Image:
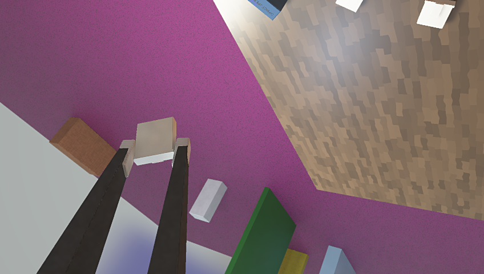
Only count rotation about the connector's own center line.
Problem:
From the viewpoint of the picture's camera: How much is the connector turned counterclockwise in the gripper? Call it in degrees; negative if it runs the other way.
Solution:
12
